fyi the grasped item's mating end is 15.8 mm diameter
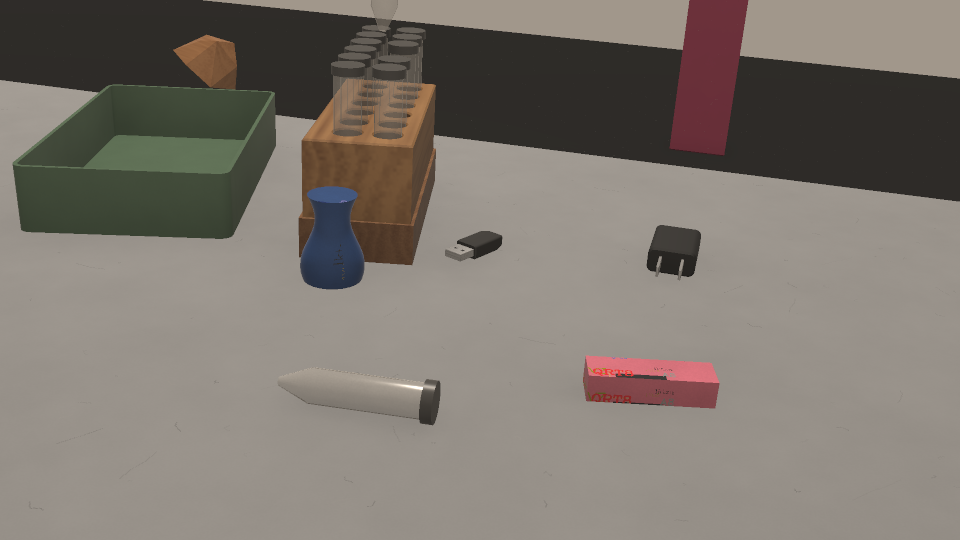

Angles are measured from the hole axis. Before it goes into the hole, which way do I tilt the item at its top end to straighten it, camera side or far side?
Camera side
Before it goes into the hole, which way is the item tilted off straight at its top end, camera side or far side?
Far side
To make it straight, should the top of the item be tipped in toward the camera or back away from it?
It should be tipped 4 degrees in toward the camera.
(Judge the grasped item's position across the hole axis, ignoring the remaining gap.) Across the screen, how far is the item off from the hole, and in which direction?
9.9 mm to the left
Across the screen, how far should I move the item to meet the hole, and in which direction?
9.9 mm to the right
